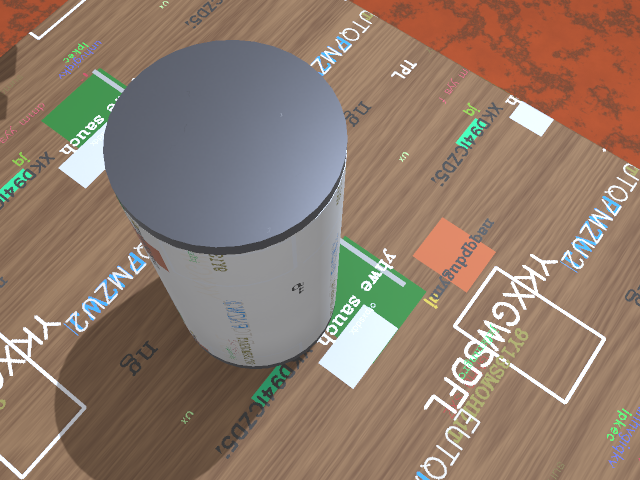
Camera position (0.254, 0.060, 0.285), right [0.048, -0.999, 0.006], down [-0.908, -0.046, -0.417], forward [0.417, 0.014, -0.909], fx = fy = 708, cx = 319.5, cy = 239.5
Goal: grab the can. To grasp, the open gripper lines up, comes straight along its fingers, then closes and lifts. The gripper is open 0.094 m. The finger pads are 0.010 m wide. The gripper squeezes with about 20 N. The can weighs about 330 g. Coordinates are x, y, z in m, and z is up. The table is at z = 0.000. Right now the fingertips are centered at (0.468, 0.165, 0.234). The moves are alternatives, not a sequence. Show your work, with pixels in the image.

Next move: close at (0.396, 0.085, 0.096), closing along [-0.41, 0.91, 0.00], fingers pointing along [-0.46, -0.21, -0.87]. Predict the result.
Open fingertips: (119, 126) and (391, 40)
Their height above the table: 0.096 m
Way in: clear.
The fingers overlap it by 0.009 m from their tips.
They meet a corner or a slope.
That's too steep for friction to hold.
Answer: It slips out as the fingers close.

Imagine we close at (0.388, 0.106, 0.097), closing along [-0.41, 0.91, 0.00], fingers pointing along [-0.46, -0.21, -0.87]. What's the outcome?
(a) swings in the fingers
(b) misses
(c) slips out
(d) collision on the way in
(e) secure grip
Open fingertips: (48, 144) and (329, 56)
Their height above the table: 0.097 m
Way in: clear.
The fingers overlap it by 0.007 m from their tips.
They meet a corner or a slope.
That's too steep for friction to hold.
Answer: c

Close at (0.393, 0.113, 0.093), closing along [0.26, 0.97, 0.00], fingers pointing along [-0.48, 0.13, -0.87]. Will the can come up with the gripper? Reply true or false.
Open fingertips: (47, 58) and (312, 130)
Their height above the table: 0.093 m
Way in: a finger hits the can at (314, 106).
Answer: false
